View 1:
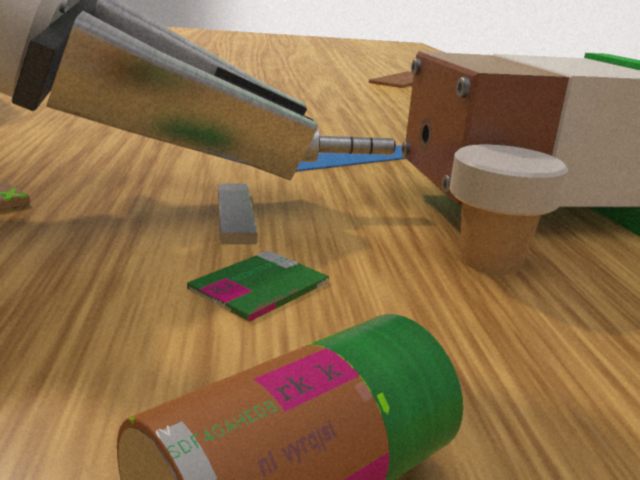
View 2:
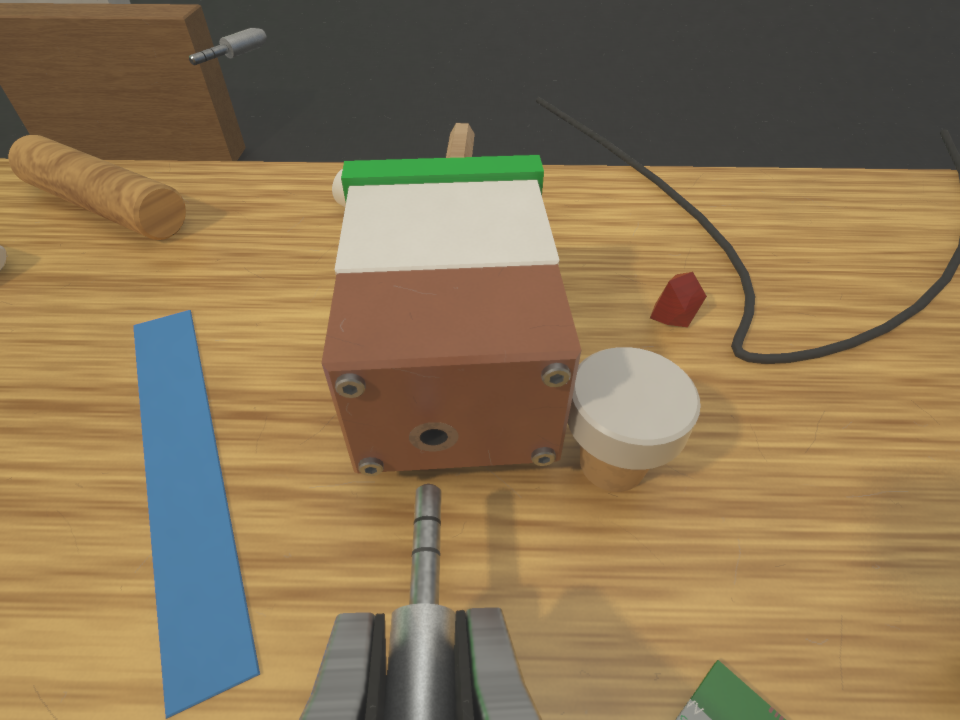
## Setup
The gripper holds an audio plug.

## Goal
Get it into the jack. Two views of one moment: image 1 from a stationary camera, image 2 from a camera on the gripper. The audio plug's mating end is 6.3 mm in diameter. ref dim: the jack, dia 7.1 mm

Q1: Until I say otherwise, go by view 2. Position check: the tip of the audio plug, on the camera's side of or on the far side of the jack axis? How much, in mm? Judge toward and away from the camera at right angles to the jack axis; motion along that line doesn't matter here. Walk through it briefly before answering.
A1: View 2: tip at x=428, y=488, jack at x=433, y=437
View 1: tip at x=394, y=146, jack at x=425, y=134
Let g be the gap along the axis, d the offset away from view 2's camera, and s the offset to the right in view 2
s ≈ -1.4 mm
In view 2 it looks 12.4 mm out along the axis: 0.81 g + 0.58 d = 12.4
In view 1 it looks 5.0 mm across the axis (down is positive): 0.96 d + 0.28 s = 5.0
Solving: g = 11.3 mm, d = 5.6 mm
So: 5.6 mm to the far side
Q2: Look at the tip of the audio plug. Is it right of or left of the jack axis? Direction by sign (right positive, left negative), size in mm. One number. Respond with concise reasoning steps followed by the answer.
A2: Tip at x=428, y=488, jack at x=433, y=437
Gap along the axis ≈ 11.3 mm
Pushed straight in, it lands at x=428, y=450
Its miss has a component of 5.6 px left
Scale that way ≈ 3.92 px/mm
Offset = 5.6 / 3.92 = 1.4 mm
So: -1.4
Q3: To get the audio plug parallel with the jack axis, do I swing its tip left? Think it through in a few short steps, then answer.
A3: Tip at x=428, y=488
30 mm back along its center line: x=423, y=615
If it were straight, that would be at x=429, y=615
The difference has a component of 6.2 px left
At about 4.82 px/mm, that's 6.2 / 4.82 = 1.3 mm
Its back end leans asin(1.3 / 30) = 2° that way, so its tip points right
So: yes
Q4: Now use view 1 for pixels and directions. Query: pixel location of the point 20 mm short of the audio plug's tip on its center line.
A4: x=342, y=144
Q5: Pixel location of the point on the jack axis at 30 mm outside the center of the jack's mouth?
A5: x=348, y=132
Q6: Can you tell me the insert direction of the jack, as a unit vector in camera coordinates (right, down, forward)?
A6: [0.98, -0.01, 0.20]
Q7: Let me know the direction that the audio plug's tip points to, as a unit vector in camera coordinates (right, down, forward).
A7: [0.99, 0.01, 0.16]
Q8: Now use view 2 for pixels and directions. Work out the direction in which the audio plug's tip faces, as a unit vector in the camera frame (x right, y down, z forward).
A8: [-0.03, -0.73, 0.69]
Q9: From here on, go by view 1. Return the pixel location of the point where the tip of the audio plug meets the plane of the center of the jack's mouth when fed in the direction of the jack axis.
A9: x=422, y=147
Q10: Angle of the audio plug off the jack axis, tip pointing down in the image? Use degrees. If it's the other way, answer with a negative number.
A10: 1
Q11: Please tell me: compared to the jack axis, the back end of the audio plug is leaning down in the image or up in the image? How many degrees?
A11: 1° up
